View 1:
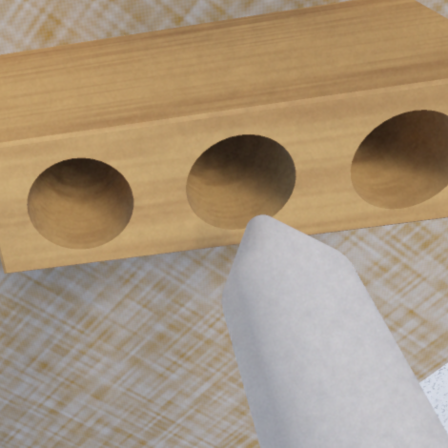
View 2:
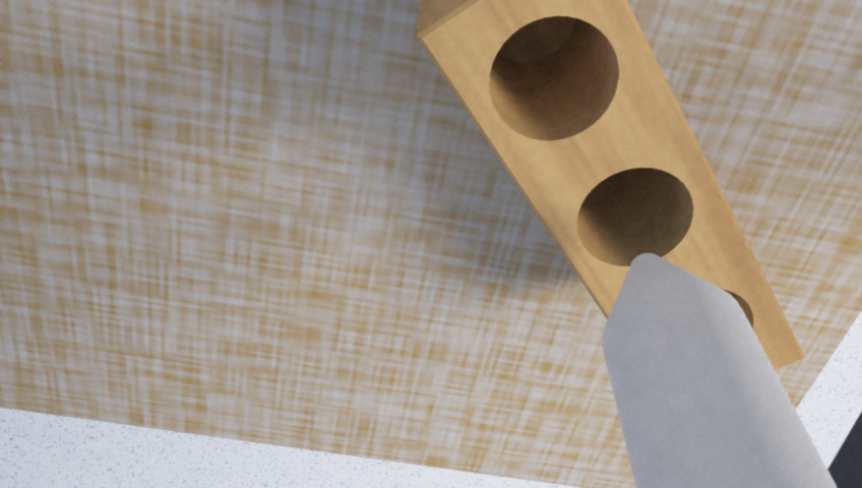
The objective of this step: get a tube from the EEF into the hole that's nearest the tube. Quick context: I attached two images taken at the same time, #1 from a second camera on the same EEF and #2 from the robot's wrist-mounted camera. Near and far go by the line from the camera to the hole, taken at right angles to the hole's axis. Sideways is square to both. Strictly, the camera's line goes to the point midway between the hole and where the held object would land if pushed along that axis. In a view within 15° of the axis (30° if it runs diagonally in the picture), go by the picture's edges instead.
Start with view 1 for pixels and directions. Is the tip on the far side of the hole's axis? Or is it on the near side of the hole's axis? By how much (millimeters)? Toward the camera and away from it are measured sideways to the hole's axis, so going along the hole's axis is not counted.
far side, 2.3 mm

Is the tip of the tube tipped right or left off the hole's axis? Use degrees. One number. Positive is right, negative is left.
2

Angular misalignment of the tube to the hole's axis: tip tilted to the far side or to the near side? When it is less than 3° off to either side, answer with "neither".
neither
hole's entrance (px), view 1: [240, 184]
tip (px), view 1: [260, 226]
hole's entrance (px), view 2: [634, 219]
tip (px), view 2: [646, 265]
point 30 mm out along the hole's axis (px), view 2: [666, 288]
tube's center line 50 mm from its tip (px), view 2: [706, 425]
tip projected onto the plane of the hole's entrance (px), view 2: [628, 225]
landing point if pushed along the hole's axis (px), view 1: [243, 190]

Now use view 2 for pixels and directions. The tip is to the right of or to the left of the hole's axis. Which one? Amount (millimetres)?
left, 2.0 mm

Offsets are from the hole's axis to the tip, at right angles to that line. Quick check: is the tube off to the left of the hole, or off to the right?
It's off to the left.
